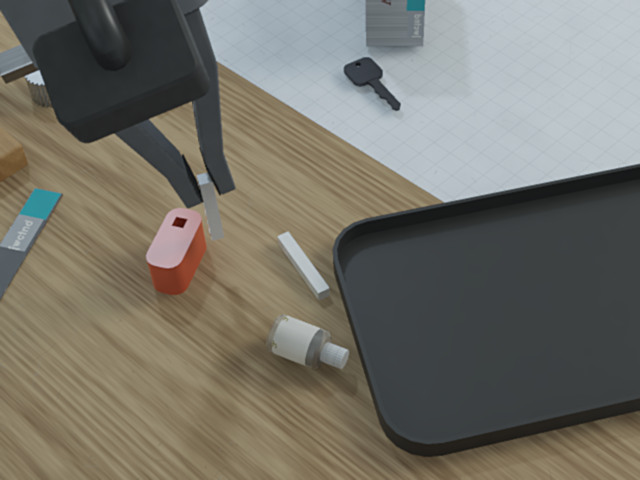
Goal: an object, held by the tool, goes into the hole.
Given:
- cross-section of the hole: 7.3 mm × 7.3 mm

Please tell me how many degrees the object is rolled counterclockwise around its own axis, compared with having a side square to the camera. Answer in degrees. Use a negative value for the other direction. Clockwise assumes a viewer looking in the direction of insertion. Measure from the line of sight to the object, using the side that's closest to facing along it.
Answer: +4
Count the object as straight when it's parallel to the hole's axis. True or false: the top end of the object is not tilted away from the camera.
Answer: True
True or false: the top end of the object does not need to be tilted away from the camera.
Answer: False
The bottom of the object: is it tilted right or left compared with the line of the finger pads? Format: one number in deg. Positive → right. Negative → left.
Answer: -11
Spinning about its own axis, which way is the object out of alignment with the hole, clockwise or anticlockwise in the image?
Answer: It's out anticlockwise.
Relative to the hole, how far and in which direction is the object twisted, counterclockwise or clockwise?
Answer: It's twisted 34° counterclockwise.
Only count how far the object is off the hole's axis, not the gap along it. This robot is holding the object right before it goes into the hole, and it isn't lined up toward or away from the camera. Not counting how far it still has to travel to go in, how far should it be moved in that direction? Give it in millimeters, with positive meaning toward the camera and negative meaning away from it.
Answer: -15 mm
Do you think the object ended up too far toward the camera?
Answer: Yes
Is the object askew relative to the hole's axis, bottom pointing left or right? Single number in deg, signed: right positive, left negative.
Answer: +1
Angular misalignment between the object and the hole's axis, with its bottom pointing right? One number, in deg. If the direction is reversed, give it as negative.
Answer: +1
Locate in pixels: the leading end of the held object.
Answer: (216,234)
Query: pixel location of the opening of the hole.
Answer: (179,222)
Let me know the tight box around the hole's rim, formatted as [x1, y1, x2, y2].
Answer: [171, 216, 187, 228]
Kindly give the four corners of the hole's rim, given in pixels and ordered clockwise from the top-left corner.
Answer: (176,216), (187,219), (183,228), (171,225)
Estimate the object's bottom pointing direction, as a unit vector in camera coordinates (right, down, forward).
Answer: [0.06, 0.61, 0.79]
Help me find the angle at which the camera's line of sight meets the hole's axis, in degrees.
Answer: 42 deg
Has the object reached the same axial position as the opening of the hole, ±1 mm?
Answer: yes
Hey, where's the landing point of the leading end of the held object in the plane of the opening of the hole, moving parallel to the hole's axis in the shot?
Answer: (216,234)
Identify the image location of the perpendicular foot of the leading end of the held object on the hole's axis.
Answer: (179,222)
